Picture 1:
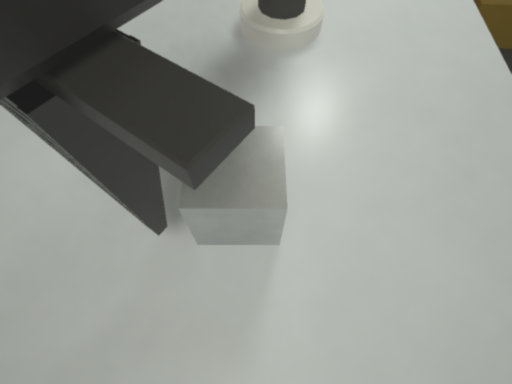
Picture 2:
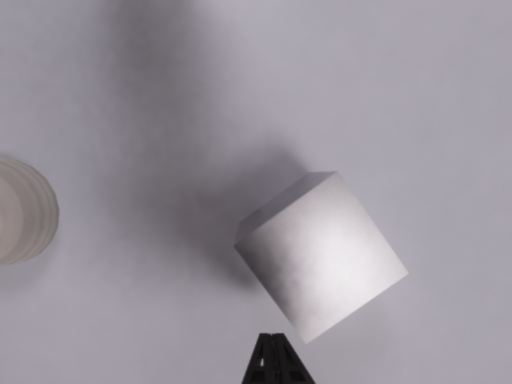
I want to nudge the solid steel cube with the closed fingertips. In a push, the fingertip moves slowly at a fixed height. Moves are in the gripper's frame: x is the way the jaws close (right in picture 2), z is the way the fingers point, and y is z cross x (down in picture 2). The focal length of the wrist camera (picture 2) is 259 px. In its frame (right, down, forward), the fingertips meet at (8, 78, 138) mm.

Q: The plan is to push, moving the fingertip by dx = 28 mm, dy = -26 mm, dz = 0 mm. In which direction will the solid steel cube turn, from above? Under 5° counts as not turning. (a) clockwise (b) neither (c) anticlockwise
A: c

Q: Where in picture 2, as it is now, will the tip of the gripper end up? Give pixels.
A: (324, 291)
